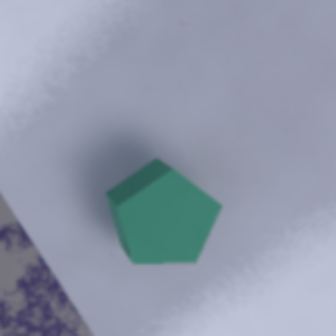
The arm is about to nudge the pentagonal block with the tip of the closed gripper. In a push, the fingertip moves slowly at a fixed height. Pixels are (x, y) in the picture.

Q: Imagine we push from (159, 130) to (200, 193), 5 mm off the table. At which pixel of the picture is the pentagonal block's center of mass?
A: (160, 214)

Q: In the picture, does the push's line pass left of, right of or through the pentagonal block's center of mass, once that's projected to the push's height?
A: Right of it

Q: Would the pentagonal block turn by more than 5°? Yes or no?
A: Yes
